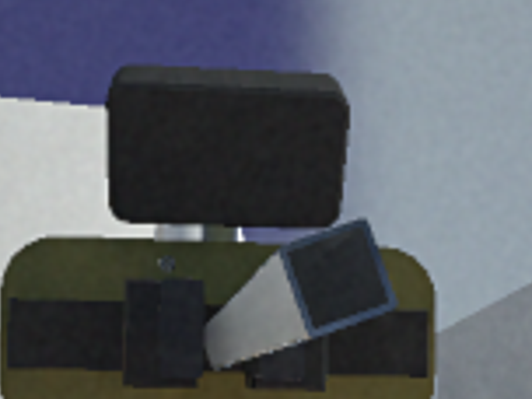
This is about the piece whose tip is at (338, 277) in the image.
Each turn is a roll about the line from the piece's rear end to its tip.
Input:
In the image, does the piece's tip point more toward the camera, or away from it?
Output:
Toward
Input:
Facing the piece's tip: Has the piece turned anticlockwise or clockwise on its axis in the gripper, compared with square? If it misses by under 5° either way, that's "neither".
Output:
Anticlockwise
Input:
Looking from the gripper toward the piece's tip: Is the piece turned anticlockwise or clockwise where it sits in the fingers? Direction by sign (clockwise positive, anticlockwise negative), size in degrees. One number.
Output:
21
